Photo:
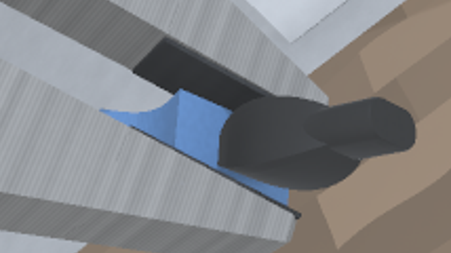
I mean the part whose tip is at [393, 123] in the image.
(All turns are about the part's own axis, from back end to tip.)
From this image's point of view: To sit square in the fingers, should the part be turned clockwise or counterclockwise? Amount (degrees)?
18° clockwise
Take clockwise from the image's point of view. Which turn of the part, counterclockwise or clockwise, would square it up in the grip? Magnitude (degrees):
18° clockwise
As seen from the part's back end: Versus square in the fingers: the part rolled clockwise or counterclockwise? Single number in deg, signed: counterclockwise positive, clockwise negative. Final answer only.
-18
